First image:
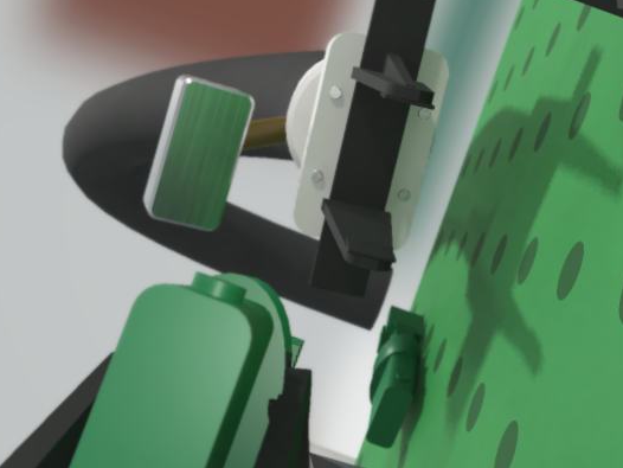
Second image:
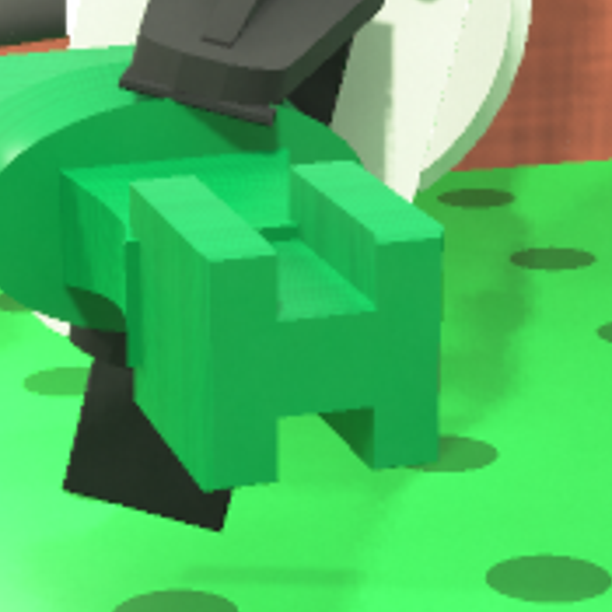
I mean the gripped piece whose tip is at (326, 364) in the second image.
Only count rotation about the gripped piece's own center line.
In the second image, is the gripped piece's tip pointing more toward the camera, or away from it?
toward

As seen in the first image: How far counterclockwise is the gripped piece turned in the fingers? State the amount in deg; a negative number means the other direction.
-14.6

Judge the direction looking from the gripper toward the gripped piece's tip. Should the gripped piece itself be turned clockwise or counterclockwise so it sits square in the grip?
counterclockwise
